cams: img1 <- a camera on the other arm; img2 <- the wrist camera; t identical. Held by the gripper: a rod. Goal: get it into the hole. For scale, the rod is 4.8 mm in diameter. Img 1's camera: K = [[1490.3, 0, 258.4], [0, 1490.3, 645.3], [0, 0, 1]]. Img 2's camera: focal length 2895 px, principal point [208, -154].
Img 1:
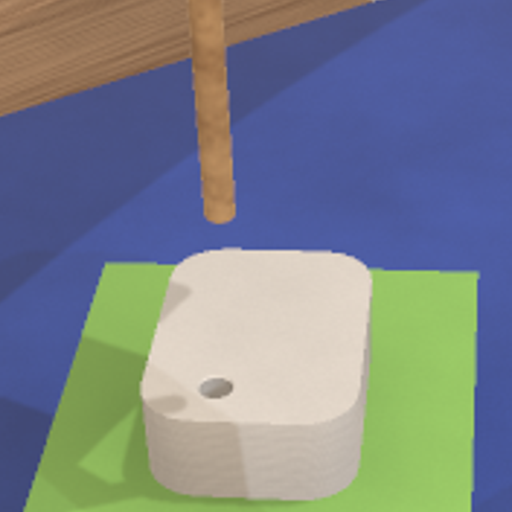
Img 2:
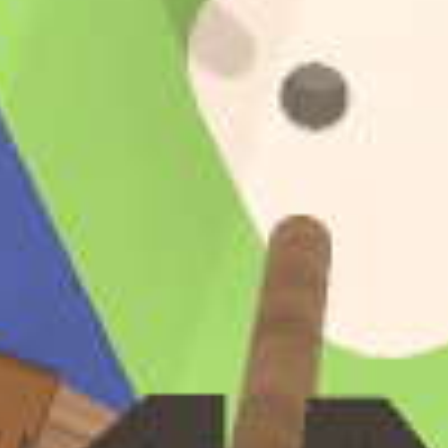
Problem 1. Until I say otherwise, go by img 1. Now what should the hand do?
Move the rod 3 mm left and 2 mm away from the camera. Then slide it straight in.
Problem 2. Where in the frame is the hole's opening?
[215, 386]
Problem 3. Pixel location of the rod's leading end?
[220, 216]
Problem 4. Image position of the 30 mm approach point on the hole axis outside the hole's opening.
[203, 231]
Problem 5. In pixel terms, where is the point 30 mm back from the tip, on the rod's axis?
[206, 23]
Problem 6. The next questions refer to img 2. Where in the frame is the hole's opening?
[314, 97]
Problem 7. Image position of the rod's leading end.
[300, 244]
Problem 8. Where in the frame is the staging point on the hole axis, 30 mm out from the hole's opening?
[299, 190]
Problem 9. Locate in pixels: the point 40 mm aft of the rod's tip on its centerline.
[272, 430]
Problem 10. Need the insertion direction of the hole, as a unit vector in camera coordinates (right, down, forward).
[0.07, -0.15, 0.99]
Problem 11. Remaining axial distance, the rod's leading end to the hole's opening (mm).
33 mm
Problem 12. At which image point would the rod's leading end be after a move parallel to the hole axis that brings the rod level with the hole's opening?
[316, 134]
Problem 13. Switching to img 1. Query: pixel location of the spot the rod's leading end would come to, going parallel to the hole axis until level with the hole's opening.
[232, 391]
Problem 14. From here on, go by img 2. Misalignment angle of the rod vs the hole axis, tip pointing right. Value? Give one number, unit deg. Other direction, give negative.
0
